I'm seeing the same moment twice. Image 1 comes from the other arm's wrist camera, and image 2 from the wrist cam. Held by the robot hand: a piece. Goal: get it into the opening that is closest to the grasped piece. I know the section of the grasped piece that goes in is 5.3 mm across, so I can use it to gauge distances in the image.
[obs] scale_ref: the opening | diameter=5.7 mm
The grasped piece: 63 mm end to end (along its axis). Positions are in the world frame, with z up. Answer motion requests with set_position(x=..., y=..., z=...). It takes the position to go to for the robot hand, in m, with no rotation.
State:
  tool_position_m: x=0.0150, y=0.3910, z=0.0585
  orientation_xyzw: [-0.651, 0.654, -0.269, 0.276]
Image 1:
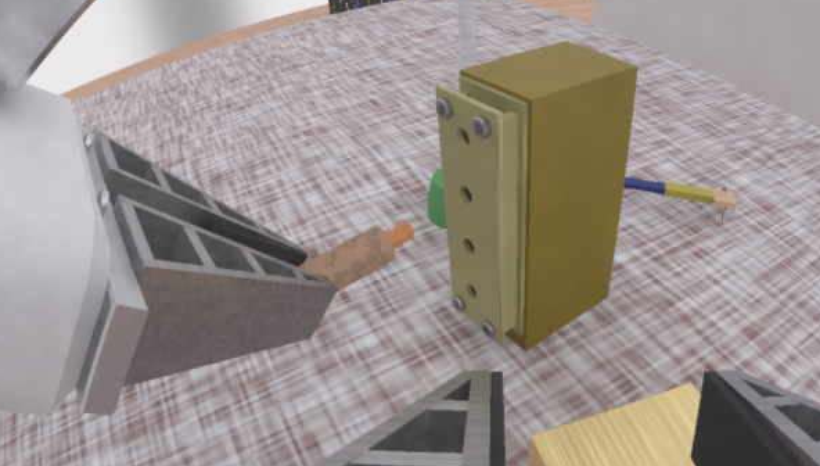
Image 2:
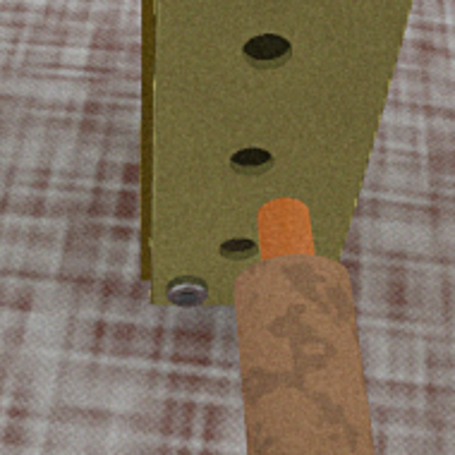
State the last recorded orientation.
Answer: [-0.651, 0.654, -0.269, 0.276]
